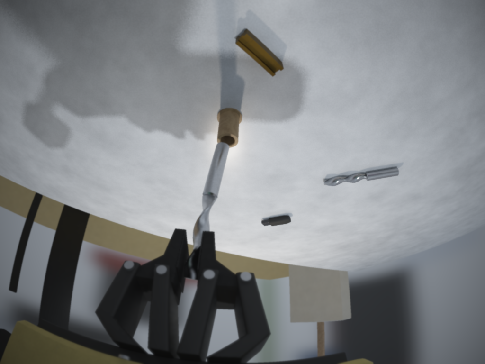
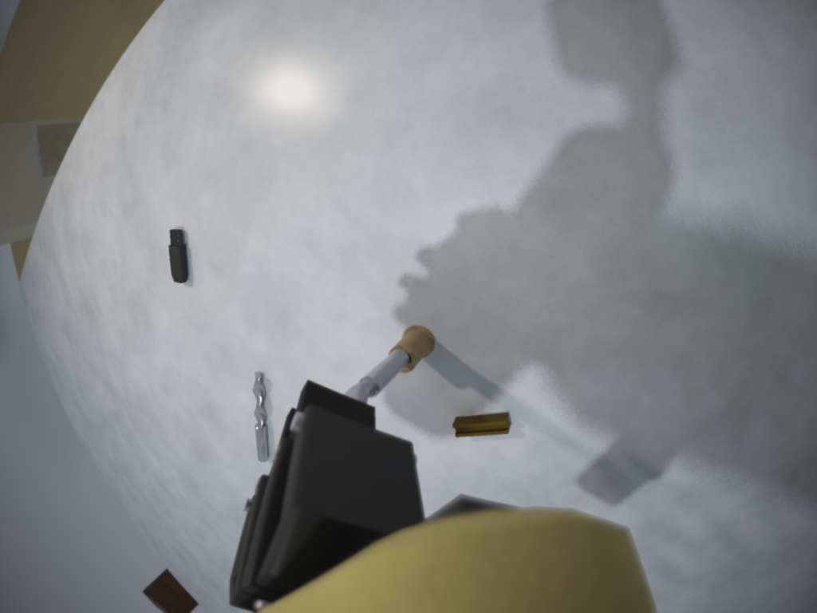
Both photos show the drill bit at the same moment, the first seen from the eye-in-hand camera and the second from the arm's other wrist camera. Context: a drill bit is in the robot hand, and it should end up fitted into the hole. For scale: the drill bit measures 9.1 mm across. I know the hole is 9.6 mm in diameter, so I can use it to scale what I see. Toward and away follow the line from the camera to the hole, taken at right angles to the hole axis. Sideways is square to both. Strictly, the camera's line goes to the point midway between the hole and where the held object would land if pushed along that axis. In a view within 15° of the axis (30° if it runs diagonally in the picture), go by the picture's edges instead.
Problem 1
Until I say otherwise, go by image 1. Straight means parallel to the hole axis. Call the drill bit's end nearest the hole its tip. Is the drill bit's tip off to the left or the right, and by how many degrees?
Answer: The right, 8°
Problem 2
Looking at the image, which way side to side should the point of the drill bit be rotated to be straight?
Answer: Left
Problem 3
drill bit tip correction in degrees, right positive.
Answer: -8
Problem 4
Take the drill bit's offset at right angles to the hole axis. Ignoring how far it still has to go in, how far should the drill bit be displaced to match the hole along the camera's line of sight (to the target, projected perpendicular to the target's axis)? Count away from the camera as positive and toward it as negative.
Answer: -1.0 mm
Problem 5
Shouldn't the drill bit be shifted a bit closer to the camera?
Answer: Yes
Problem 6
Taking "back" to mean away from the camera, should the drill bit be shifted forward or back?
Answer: forward
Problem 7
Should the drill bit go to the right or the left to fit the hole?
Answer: It should go to the right.
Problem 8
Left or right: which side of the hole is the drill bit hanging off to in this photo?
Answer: left
